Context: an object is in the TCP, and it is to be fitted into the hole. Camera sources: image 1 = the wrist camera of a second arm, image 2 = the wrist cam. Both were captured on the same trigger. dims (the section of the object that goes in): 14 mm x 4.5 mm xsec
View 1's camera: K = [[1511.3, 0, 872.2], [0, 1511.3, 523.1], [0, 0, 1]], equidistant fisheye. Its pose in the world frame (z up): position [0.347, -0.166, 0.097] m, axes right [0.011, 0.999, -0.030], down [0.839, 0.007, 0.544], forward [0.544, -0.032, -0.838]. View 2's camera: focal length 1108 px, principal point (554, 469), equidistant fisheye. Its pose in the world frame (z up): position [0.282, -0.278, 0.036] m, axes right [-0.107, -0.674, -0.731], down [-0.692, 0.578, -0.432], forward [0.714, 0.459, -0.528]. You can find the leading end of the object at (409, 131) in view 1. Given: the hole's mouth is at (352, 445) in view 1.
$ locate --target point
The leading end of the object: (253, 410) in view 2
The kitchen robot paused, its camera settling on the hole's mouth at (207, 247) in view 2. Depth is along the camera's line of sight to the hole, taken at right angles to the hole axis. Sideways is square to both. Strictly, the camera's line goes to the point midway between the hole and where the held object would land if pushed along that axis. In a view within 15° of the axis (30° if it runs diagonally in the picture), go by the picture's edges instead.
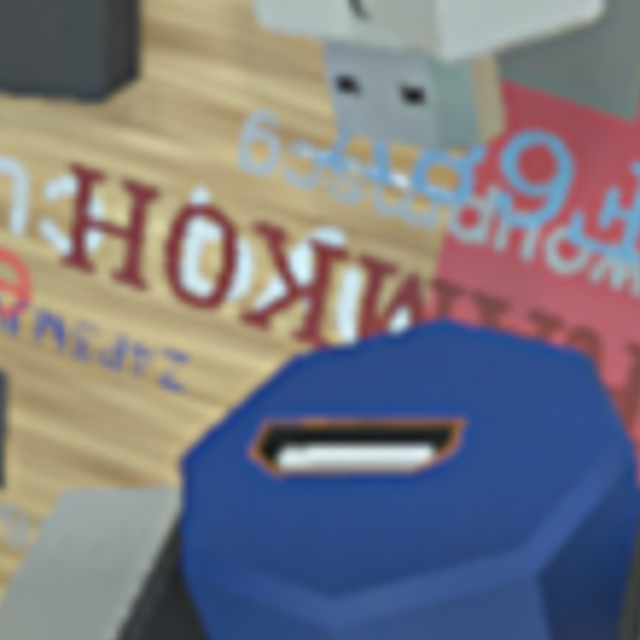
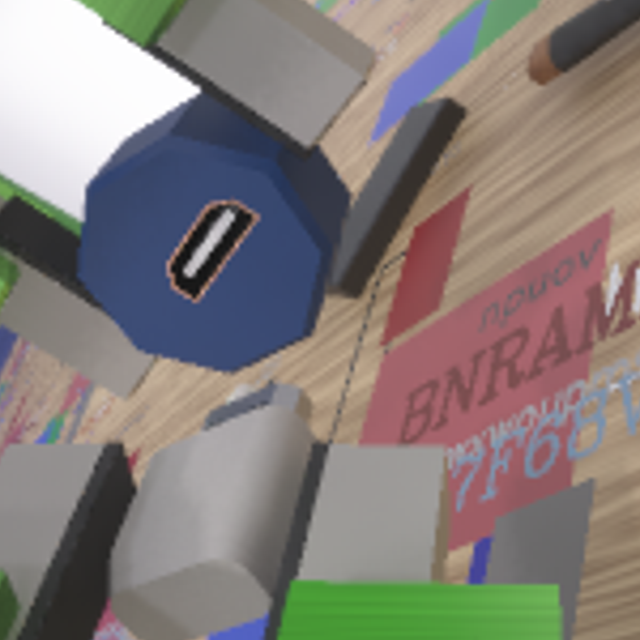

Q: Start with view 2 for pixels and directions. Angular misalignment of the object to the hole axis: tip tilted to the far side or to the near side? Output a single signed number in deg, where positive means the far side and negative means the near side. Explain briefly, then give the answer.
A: If it were straight, the object would be seen about 39° from end-on
It's seen about 39° from end-on
Its back end leans 39 - 39 = 0°
Answer: 0
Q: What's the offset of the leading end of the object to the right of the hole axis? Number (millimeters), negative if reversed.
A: 13.0
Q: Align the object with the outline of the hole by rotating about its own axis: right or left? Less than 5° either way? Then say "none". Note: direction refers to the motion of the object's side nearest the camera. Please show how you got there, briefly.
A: Across its tip, its midline runs from (243, 395) to (264, 424)
Matched to the hole, that would run from (237, 399) to (269, 420)
So it's rolled about 25° right
Answer: Left
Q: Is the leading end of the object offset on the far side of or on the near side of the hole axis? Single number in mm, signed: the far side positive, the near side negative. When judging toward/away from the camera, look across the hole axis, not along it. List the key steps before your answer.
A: View 2: tip at (253, 410), hole at (207, 247)
View 1: tip at (409, 131), hole at (352, 445)
Let g be the gap along the axis, d the offset away from view 2's camera, and s the offset to the right in view 2
s ≈ 13.0 mm
In view 2 it looks 13.8 mm out along the axis: 0.54 g + 0.84 d - 0.07 s = 13.8
In view 1 it looks 20.6 mm out along the axis: 0.82 g - 0.13 d + 0.56 s = 20.6
Solving: g = 17.3 mm, d = 6.4 mm
Answer: 6.4
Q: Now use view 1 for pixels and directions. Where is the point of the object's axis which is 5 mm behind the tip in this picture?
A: (398, 67)
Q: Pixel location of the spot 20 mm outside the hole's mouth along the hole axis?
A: (291, 195)
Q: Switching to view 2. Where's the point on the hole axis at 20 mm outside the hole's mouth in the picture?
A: (160, 336)
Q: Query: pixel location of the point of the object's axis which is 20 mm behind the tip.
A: (213, 528)
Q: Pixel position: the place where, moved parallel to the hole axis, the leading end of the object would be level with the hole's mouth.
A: (283, 328)
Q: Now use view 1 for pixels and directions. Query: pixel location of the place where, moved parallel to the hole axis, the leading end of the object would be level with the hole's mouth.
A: (446, 334)
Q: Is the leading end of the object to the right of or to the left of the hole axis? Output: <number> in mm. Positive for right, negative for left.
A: 8.6
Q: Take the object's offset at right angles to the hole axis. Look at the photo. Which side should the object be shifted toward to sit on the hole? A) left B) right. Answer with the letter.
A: A
